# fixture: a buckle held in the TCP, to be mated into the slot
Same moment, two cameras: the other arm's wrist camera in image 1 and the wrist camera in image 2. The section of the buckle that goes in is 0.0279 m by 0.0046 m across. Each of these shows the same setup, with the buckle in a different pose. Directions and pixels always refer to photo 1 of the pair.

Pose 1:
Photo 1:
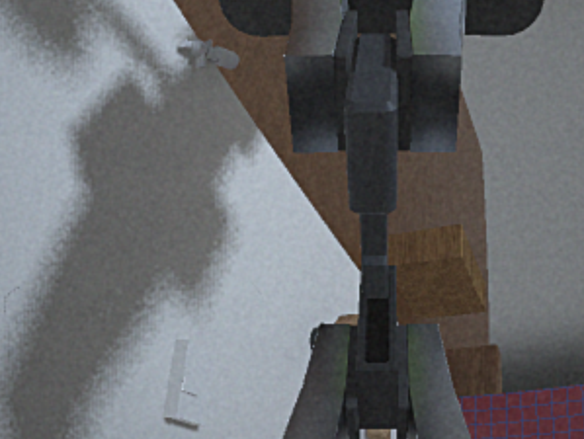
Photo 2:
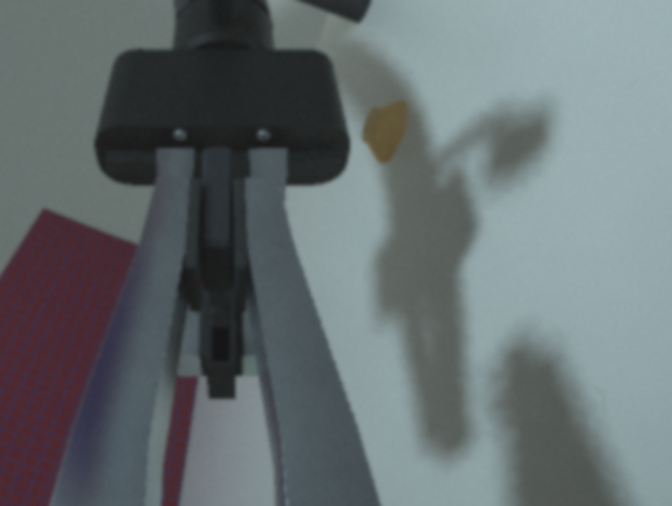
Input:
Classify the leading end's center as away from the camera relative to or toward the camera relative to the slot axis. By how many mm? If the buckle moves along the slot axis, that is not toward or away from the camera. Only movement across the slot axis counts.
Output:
0.0 mm
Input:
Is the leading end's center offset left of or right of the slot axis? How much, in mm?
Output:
0.0 mm
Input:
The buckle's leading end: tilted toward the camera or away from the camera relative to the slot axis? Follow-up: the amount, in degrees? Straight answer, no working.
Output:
0°
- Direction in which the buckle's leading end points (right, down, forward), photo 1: [0.00, 0.83, 0.55]

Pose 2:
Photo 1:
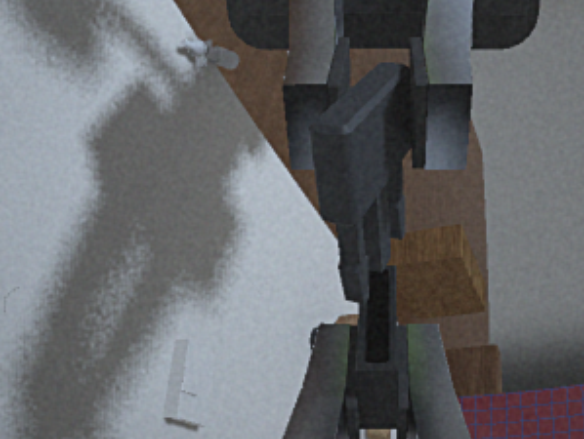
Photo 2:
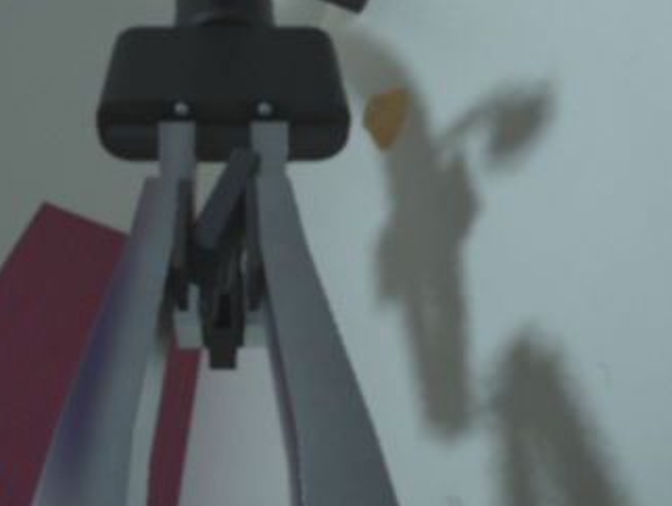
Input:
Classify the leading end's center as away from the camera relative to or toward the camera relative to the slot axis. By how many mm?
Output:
Away, 5.4 mm
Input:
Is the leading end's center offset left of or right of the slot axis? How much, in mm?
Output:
Right, 0.1 mm
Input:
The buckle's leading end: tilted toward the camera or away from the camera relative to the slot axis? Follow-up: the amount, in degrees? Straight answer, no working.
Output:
Toward, 2°
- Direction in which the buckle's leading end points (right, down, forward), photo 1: [0.04, 0.85, 0.52]

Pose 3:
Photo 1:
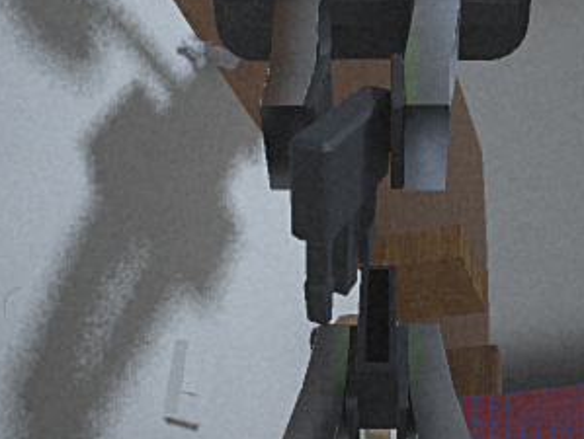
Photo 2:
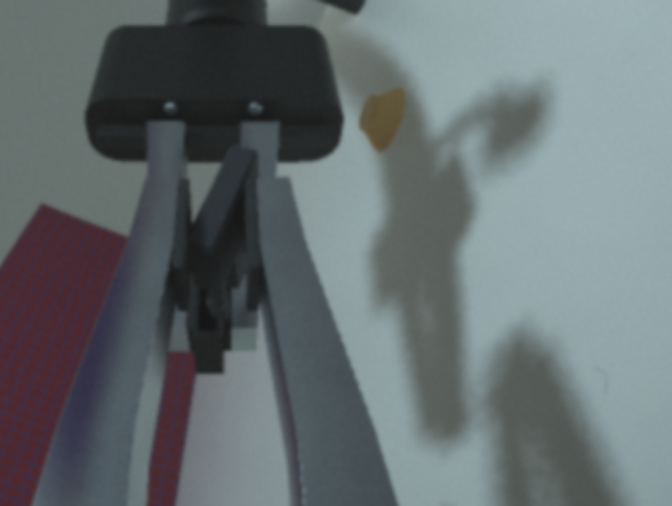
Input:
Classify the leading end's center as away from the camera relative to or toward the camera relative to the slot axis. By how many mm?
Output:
Away, 1.6 mm
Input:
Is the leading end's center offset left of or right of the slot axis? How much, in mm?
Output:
Left, 7.5 mm
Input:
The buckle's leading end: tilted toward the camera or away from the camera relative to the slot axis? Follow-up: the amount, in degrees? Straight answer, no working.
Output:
Toward, 5°
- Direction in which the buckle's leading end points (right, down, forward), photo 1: [-0.07, 0.88, 0.47]
